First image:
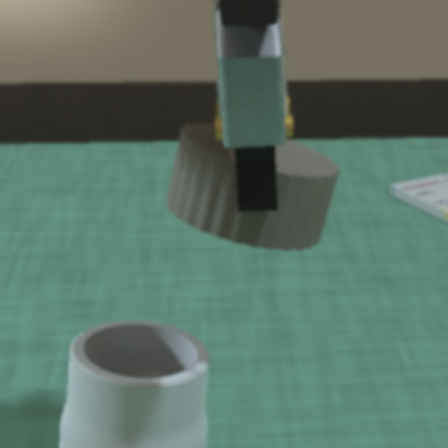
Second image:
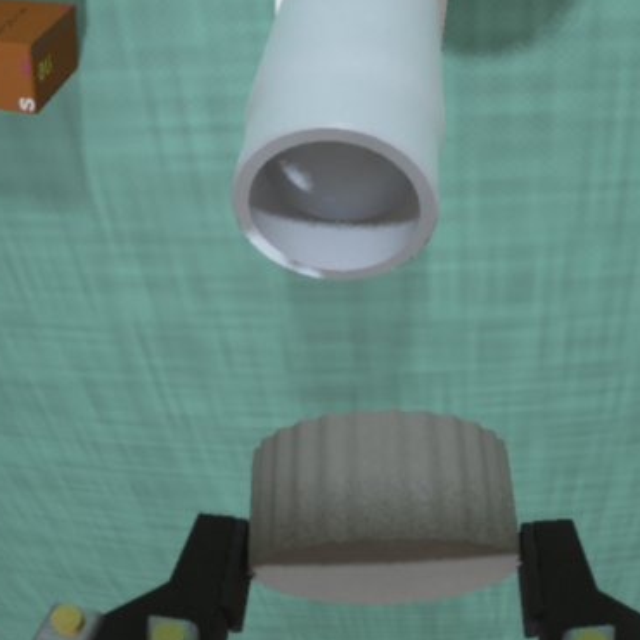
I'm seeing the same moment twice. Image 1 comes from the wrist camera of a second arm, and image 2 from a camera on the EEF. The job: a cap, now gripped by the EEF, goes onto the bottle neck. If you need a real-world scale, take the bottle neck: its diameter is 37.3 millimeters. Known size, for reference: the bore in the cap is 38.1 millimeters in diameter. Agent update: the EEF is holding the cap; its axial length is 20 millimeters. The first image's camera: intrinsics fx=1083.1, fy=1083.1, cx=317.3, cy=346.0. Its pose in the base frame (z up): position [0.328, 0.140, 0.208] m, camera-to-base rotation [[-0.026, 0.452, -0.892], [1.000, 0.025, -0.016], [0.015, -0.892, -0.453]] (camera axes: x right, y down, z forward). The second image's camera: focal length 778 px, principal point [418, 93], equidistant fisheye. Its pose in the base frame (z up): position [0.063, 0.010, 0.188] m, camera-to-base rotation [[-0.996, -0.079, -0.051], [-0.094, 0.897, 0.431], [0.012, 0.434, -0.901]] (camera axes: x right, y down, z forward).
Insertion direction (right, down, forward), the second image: [0.00, -0.54, 0.84]
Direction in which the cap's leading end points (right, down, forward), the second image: [-0.06, -0.64, 0.76]
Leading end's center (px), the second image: [380, 464]
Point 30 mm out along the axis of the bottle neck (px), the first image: [148, 247]
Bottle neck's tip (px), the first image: [140, 350]
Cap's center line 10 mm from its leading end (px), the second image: [382, 520]
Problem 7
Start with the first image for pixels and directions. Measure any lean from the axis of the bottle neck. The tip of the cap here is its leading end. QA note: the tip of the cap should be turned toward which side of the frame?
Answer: Right
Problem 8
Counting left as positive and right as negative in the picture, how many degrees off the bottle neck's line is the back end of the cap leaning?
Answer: -7°
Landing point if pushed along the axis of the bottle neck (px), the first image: [229, 343]
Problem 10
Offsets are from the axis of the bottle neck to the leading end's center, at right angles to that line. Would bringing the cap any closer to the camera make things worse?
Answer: No
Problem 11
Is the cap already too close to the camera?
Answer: No
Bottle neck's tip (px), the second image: [333, 210]
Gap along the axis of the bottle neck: 37 mm
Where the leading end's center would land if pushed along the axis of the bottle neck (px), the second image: [386, 300]
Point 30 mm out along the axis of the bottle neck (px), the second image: [317, 343]
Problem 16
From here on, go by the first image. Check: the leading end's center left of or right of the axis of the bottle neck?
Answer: Right
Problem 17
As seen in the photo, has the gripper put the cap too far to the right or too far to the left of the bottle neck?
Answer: It has put it too far to the right.
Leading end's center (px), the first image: [243, 219]
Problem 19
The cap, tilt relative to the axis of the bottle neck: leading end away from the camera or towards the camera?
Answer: Towards
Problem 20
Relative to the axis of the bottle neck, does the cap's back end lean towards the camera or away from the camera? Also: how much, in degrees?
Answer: Away, 4 deg
